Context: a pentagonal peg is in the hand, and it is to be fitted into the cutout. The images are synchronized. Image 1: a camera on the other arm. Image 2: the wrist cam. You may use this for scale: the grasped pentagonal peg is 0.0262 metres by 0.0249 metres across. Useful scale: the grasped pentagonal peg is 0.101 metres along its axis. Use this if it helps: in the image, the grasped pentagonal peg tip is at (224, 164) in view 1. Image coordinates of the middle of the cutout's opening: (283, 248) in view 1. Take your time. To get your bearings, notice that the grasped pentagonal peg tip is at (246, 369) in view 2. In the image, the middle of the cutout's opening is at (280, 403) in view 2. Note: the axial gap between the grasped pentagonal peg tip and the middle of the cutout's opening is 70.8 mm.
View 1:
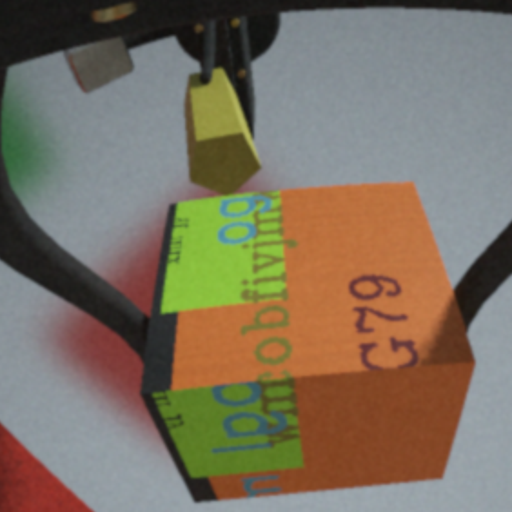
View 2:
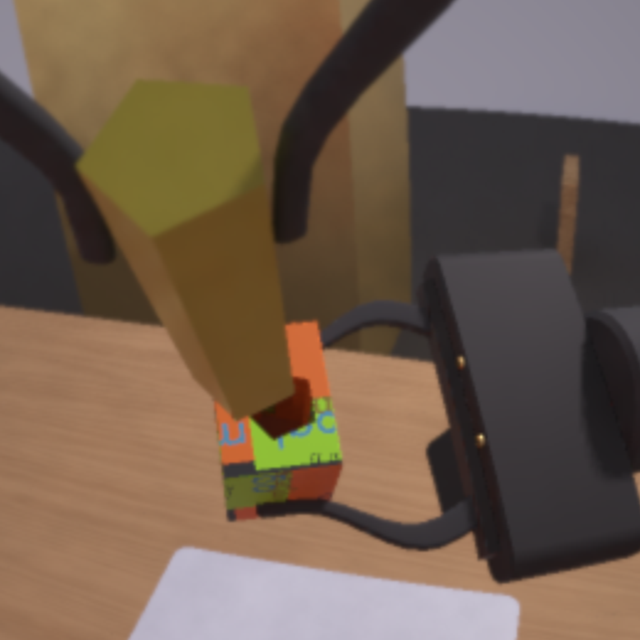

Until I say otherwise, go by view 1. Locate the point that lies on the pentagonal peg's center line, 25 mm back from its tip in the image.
(219, 140)
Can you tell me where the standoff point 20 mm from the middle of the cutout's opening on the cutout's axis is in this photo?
(281, 204)
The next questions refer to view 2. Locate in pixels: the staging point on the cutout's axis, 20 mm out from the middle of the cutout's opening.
(282, 379)
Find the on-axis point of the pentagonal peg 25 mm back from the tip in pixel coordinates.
(235, 336)
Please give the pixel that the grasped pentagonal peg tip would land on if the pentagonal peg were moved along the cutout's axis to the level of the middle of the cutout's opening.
(247, 461)
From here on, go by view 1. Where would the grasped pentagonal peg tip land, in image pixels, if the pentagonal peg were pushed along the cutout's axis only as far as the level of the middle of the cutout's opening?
(214, 297)
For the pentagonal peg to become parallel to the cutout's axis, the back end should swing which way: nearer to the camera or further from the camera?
Nearer
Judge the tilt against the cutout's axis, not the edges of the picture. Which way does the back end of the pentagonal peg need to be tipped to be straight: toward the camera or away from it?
The back end needs to be tipped toward the camera.
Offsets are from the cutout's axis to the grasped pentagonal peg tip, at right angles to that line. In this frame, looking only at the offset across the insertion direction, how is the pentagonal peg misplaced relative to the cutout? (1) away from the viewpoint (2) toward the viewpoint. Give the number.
1
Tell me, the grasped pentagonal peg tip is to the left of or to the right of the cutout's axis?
Left
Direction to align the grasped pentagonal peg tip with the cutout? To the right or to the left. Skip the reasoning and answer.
Right
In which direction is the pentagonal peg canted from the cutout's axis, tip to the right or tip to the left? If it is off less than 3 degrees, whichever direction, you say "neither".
Right
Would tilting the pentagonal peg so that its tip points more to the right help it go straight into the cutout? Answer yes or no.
no
